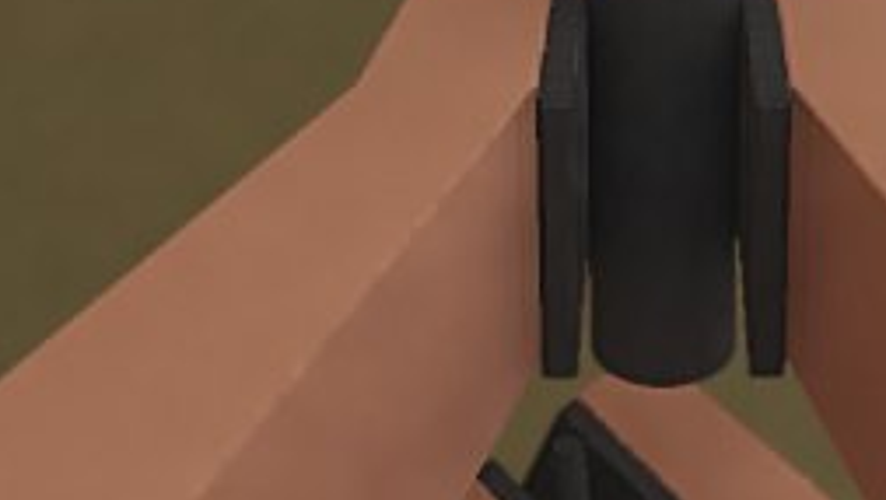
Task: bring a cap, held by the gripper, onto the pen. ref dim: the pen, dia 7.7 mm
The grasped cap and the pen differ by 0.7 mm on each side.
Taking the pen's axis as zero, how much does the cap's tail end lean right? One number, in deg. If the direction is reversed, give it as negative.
0
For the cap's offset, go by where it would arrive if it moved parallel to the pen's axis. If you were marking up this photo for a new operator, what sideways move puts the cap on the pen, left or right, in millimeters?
Left, 7.4 mm
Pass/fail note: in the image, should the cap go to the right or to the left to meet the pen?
To the left
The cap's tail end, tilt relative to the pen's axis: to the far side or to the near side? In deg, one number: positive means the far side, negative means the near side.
0
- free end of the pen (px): (568, 444)
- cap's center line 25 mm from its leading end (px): (663, 45)
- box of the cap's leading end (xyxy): [590, 308, 736, 390]
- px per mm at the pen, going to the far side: 7.8
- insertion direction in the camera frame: [0.00, 0.96, 0.29]
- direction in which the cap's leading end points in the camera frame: [0.00, 0.96, 0.29]
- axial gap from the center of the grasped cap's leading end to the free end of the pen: 0.0087 m
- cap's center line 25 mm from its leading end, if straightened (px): (663, 45)
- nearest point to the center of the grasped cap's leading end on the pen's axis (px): (566, 347)
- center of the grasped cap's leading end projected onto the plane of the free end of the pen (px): (663, 446)
